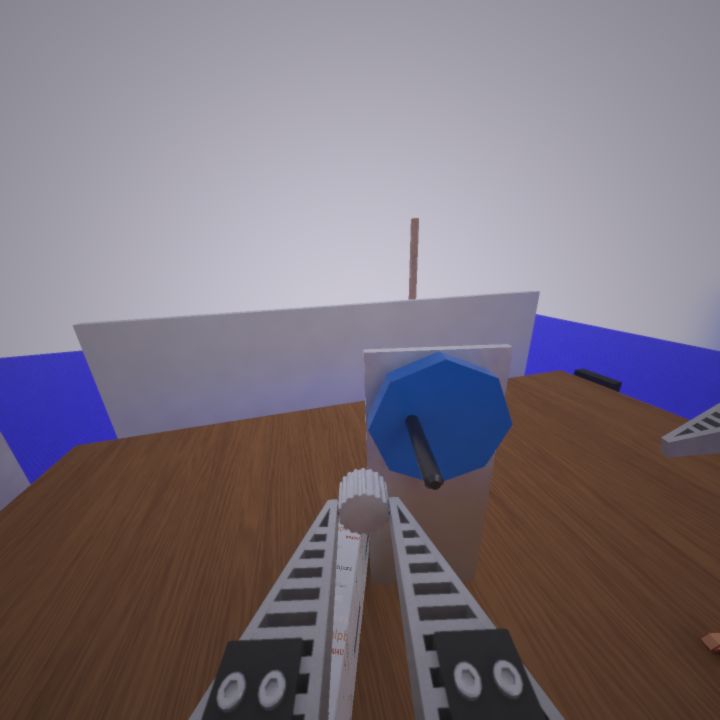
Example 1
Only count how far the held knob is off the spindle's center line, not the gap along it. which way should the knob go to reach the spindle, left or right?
right
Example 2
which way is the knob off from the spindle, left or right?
left
